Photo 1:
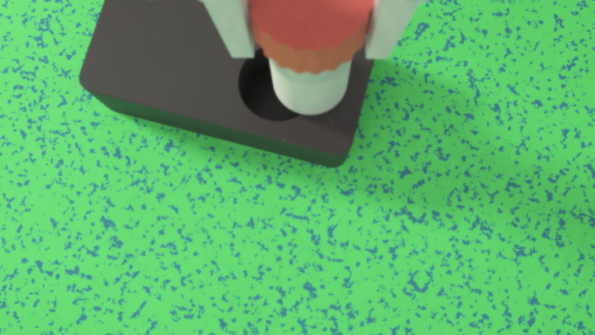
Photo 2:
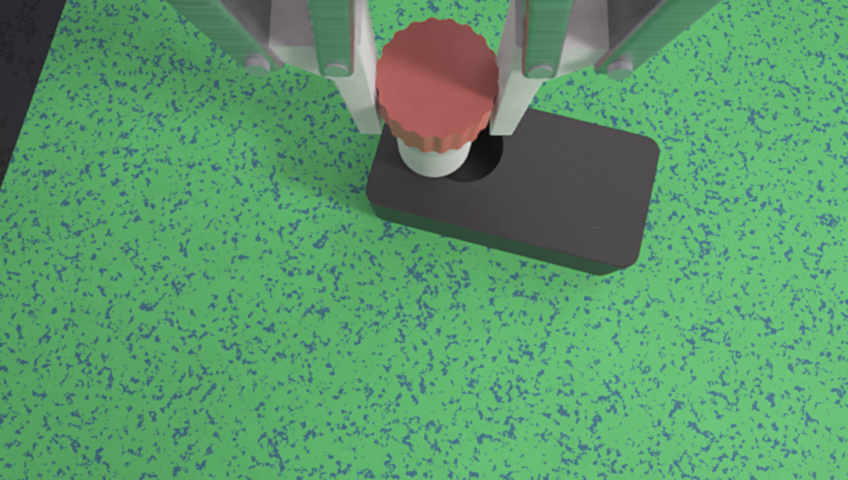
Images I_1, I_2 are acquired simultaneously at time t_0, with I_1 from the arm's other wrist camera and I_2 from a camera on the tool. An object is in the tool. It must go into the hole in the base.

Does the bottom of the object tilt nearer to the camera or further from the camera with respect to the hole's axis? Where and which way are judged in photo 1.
nearer
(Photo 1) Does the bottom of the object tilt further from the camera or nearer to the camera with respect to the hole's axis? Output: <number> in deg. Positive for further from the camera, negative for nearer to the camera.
-3
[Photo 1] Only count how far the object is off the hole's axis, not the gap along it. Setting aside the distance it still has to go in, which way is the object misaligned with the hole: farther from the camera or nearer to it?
Nearer
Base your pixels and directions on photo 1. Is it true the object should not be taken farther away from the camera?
No
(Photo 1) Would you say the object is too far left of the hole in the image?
No
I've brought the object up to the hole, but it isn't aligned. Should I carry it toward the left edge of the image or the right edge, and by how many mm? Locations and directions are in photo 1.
The left edge, 10.1 mm
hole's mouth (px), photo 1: [278, 82]
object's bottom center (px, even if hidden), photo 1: [310, 80]
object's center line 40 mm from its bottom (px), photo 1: [310, 19]
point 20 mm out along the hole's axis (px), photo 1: [275, 59]
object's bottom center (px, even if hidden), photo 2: [433, 142]
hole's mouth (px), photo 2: [464, 144]
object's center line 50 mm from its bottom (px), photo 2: [437, 82]
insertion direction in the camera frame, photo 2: [0.01, 0.17, 0.99]
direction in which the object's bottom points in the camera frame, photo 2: [0.00, 0.11, 0.99]
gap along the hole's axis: 1.8 mm
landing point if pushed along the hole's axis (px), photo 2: [433, 144]
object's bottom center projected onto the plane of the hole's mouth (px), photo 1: [310, 82]
